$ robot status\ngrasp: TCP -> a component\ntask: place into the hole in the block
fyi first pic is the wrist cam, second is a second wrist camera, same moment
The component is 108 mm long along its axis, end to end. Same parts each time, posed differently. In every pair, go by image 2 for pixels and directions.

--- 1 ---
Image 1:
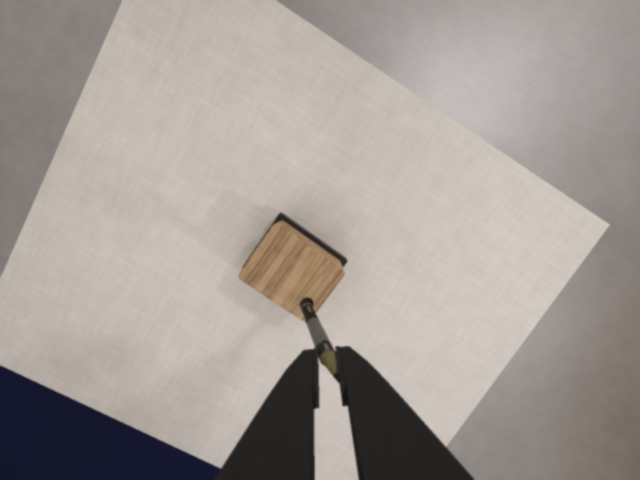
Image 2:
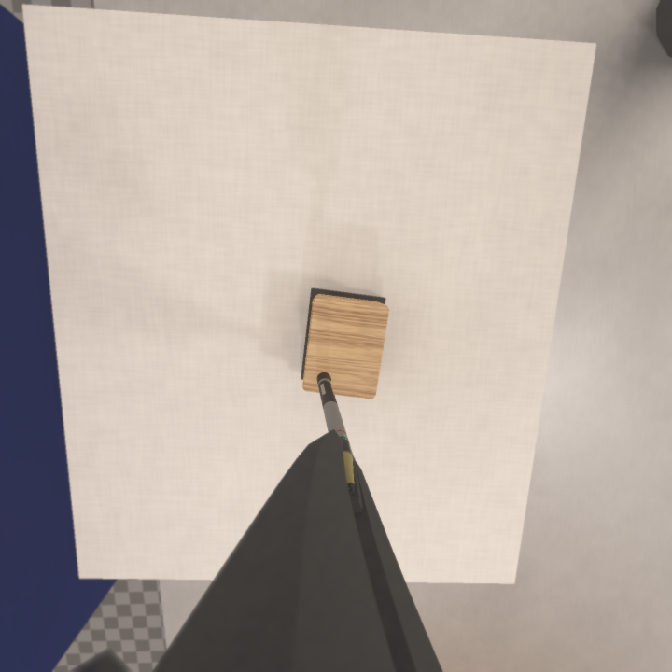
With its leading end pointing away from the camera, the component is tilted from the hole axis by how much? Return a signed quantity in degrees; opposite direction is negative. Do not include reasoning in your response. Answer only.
-7
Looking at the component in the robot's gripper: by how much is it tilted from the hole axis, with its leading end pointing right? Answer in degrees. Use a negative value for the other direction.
-7
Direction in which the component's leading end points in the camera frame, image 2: [-0.14, -0.28, 0.95]
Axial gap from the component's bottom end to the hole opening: 1.3 mm

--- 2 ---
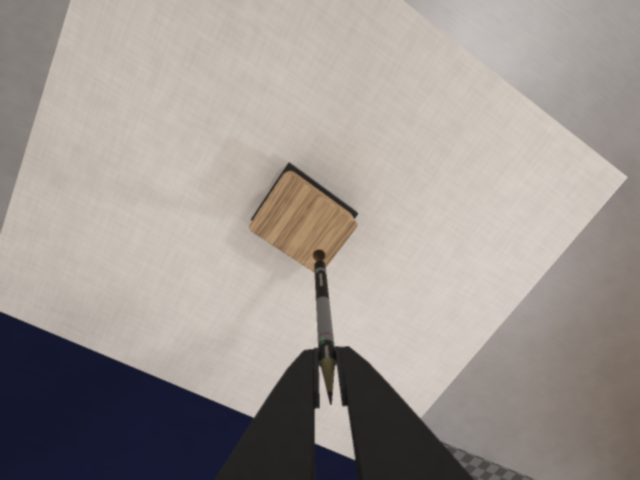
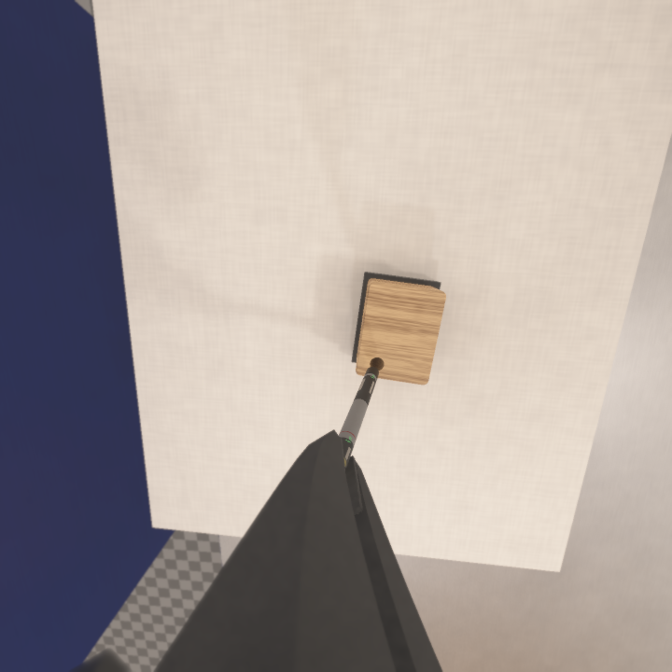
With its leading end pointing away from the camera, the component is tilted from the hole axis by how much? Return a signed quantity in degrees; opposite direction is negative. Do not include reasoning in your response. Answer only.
-6
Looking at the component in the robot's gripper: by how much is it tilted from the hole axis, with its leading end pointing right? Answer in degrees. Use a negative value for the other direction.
12
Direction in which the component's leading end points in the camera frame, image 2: [0.27, -0.34, 0.90]
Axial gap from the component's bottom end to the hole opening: 10.6 mm

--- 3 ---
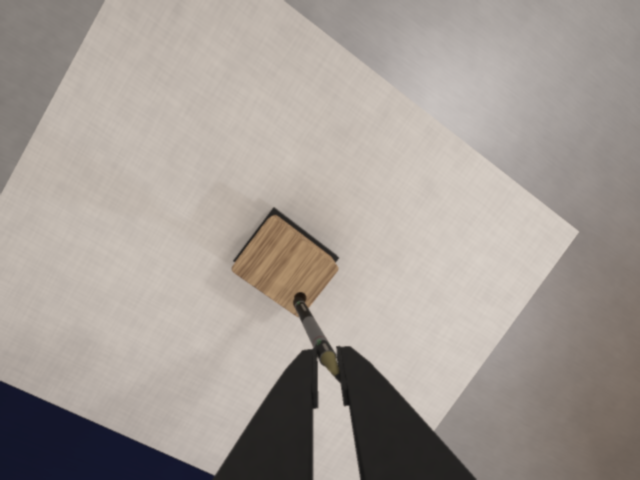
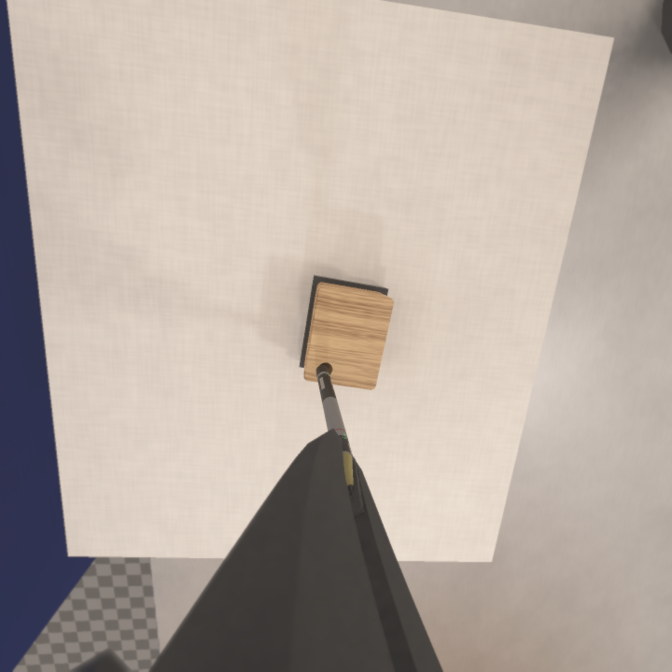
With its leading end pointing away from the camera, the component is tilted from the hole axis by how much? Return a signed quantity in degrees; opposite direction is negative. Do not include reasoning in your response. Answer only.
-8
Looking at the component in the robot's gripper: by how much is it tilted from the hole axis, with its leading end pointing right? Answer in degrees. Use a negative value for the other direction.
-4
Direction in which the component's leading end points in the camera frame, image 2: [-0.15, -0.34, 0.93]
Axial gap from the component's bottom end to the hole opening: 3.2 mm
